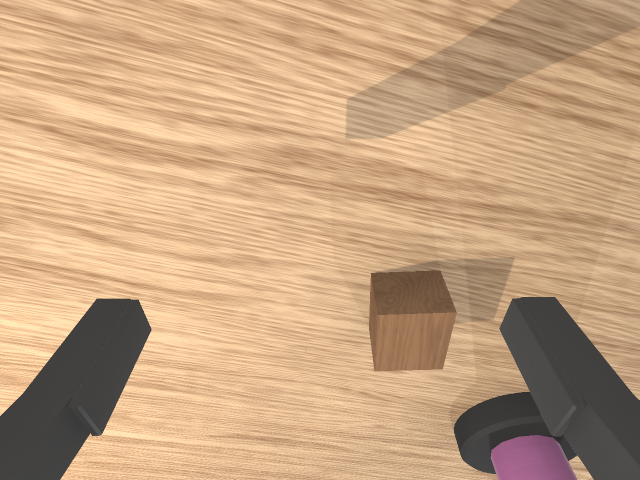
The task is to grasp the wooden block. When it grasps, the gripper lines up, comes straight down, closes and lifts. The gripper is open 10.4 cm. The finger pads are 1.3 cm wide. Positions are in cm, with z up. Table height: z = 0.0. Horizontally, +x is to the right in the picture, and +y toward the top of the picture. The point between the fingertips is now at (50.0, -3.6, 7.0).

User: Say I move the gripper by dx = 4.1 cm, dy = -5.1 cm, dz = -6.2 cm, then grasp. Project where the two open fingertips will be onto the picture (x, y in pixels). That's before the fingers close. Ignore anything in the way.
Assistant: (301, 290) and (505, 289)

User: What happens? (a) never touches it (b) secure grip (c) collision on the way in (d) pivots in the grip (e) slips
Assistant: b

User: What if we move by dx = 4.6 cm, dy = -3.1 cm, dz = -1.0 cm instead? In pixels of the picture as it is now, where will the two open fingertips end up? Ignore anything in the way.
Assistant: (307, 351) and (596, 350)

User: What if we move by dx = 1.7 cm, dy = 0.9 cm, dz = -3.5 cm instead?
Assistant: (224, 222) and (519, 220)

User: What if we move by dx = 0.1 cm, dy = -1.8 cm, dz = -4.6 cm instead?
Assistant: (203, 260) and (450, 259)

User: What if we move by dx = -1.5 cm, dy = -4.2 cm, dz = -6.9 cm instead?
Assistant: (192, 267) and (395, 267)
